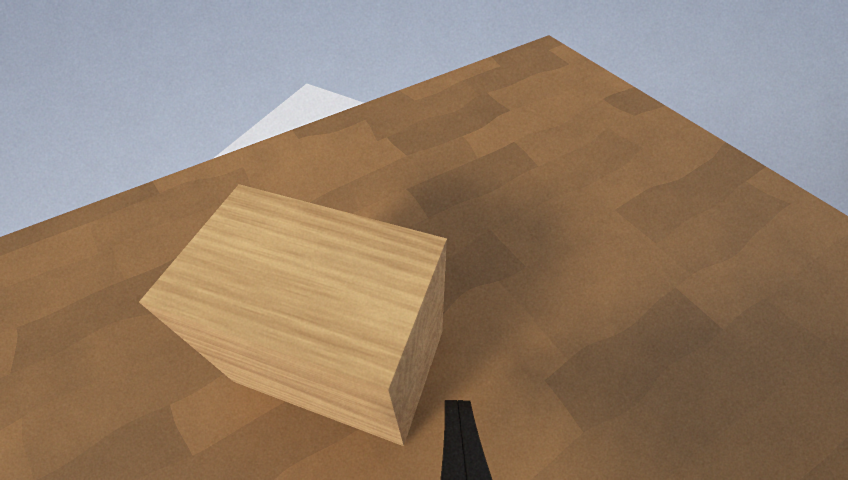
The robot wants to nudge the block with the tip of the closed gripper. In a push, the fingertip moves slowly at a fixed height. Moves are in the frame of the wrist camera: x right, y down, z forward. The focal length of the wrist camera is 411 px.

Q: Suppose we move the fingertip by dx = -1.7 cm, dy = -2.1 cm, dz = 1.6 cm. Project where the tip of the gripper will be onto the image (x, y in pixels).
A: (414, 343)

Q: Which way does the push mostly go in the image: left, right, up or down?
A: up

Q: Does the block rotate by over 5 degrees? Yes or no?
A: Yes
